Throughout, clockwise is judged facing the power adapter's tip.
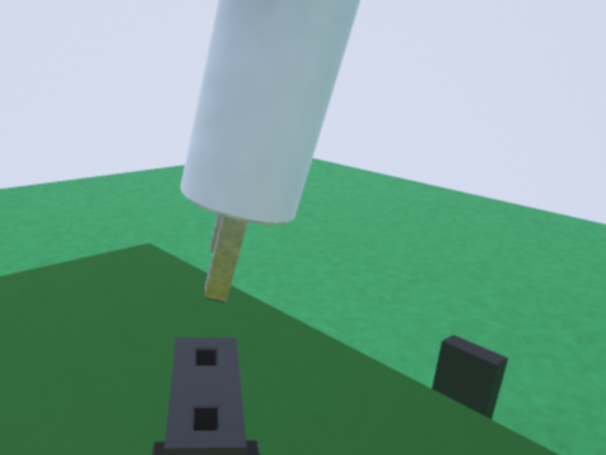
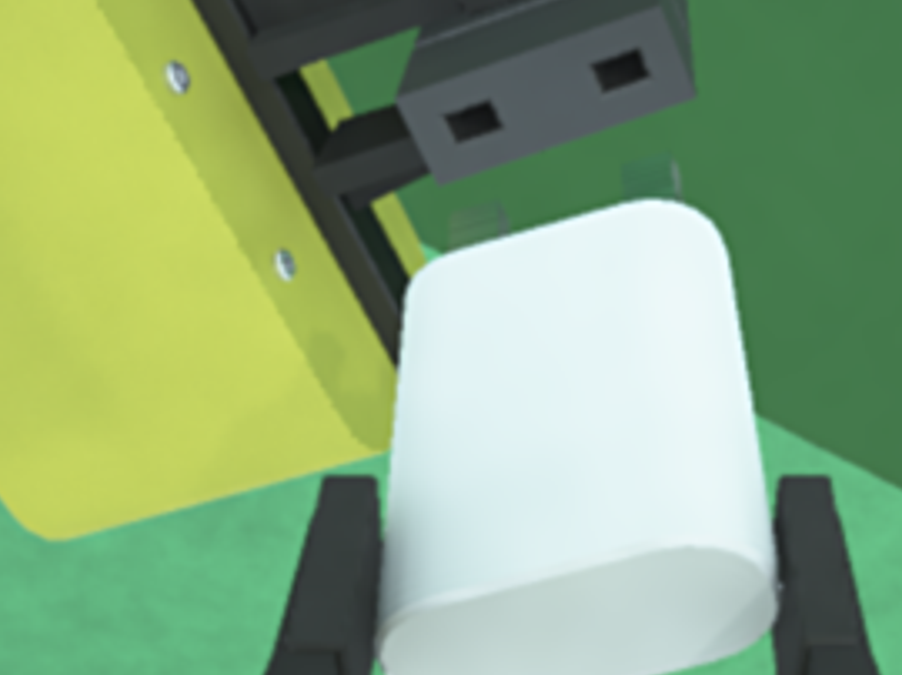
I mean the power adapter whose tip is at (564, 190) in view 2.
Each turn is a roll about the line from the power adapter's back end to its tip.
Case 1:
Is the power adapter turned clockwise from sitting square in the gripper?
Yes
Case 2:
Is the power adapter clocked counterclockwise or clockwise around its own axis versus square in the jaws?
Clockwise
